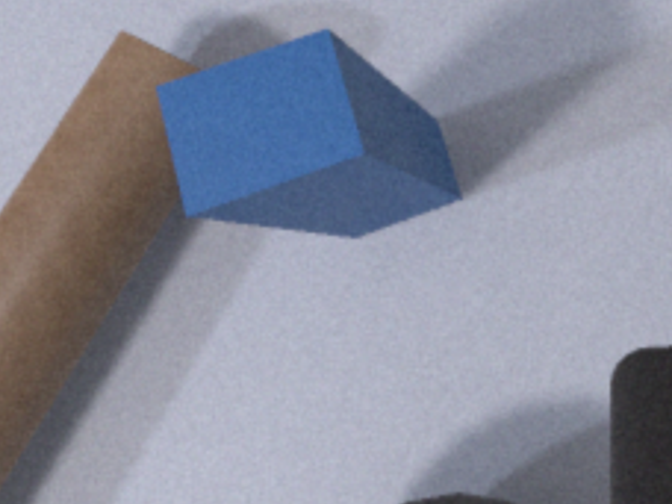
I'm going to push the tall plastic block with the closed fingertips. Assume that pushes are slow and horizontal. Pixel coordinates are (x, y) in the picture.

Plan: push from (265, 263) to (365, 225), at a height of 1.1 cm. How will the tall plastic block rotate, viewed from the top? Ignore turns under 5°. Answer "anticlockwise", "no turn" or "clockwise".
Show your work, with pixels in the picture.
In the picture, it goes mostly right.
The center of mass is at (344, 156). Projected to the push's height, it's at (386, 173).
The push's line passes below the center of mass.
Pushing right, below the center of mass, turns it counterclockwise.
Answer: anticlockwise
